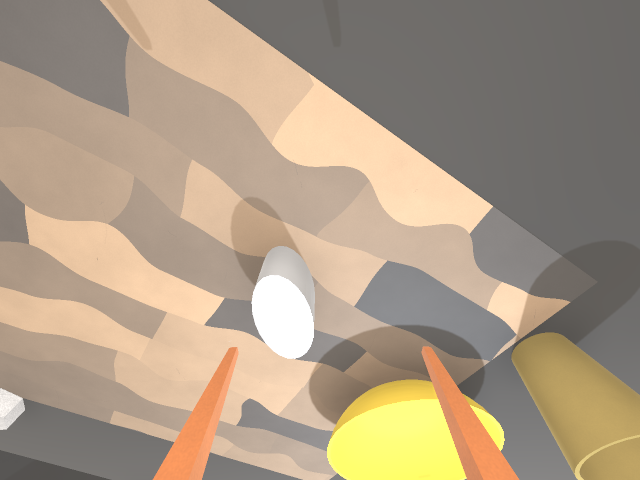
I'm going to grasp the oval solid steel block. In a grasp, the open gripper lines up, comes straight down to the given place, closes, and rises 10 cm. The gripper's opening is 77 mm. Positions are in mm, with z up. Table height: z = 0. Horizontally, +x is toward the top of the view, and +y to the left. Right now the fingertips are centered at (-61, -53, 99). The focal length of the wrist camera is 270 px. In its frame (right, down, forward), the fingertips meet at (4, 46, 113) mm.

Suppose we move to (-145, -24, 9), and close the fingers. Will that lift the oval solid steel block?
No.

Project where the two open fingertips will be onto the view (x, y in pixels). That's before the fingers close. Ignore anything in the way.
(245, 331) and (335, 331)

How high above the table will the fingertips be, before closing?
9 mm
